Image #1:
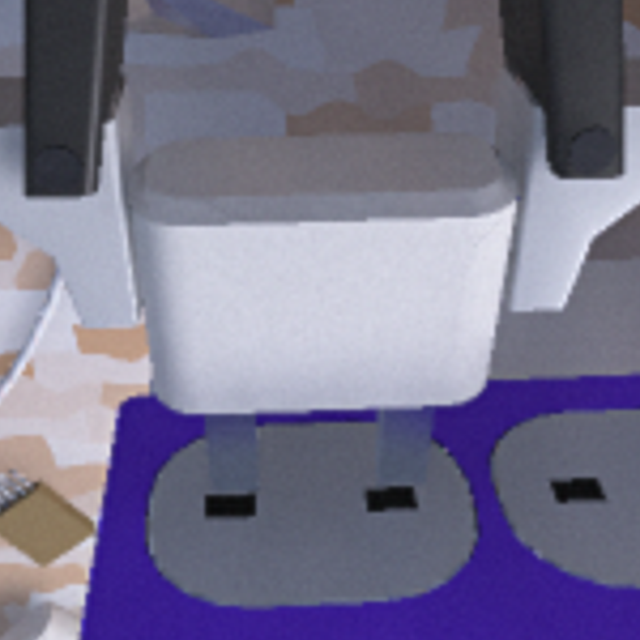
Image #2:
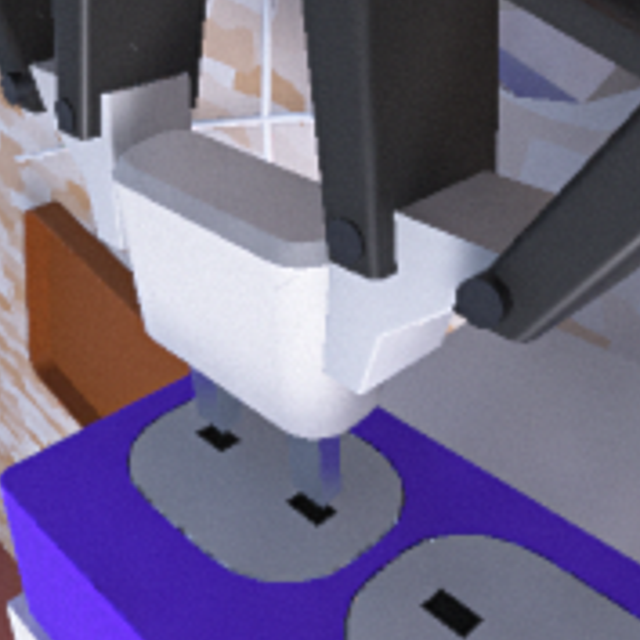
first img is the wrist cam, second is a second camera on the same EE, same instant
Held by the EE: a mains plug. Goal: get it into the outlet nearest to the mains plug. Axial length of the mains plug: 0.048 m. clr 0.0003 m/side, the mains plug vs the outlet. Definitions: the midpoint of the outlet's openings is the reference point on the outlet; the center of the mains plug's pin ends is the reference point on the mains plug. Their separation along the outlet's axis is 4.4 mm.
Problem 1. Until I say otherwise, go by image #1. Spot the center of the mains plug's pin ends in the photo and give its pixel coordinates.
(317, 478)

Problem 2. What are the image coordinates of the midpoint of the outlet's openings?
(310, 502)

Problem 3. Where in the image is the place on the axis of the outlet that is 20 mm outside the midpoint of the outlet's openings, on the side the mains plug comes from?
(309, 384)

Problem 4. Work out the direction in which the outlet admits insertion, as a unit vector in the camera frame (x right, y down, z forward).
[0.02, 0.83, 0.55]

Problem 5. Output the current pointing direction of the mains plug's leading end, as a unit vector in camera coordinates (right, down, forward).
[0.00, 0.76, 0.65]

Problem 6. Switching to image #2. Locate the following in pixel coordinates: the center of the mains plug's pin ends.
(265, 453)

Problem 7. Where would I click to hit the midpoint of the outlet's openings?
(262, 470)

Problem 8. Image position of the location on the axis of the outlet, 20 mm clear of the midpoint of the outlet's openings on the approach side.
(263, 369)

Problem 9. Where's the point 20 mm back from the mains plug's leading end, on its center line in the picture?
(254, 356)

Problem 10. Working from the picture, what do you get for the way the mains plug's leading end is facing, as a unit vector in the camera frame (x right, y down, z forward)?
[0.11, 0.78, 0.62]

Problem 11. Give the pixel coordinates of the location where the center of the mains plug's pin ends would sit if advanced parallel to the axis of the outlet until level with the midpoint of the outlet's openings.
(265, 473)

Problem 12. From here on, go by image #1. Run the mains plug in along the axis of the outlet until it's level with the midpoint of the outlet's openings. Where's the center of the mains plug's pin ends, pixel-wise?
(317, 503)

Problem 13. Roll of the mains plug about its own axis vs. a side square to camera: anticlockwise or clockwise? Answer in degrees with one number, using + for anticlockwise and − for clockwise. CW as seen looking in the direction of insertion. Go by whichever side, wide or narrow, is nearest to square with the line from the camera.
4.5

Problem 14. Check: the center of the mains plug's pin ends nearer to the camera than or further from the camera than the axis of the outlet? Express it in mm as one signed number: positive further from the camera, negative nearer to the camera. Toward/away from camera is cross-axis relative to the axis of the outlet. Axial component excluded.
-0.1

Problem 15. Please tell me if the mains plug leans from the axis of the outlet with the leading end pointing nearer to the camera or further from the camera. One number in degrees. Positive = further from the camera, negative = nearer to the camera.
7.3

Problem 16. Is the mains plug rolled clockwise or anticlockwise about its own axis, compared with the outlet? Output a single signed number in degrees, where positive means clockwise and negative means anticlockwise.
0.0

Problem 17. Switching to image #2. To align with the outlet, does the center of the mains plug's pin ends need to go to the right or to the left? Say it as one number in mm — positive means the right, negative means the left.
-0.5

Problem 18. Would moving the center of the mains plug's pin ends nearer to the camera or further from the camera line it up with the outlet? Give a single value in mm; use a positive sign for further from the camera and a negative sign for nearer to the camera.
0.9
